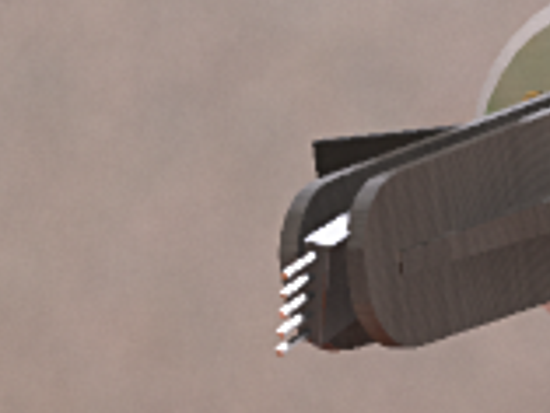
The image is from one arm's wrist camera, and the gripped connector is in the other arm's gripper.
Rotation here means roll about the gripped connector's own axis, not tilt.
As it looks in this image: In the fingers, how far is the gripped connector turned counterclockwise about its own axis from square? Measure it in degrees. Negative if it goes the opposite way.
-19
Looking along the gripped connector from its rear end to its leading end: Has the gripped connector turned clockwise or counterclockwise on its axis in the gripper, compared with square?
counterclockwise
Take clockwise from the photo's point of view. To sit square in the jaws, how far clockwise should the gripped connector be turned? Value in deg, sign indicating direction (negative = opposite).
-19
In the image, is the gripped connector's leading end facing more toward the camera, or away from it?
toward
